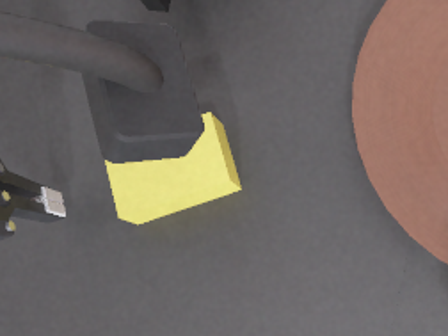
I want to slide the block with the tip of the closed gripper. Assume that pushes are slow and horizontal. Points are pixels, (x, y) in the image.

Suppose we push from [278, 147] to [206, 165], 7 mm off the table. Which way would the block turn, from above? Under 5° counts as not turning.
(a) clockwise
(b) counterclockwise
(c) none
c
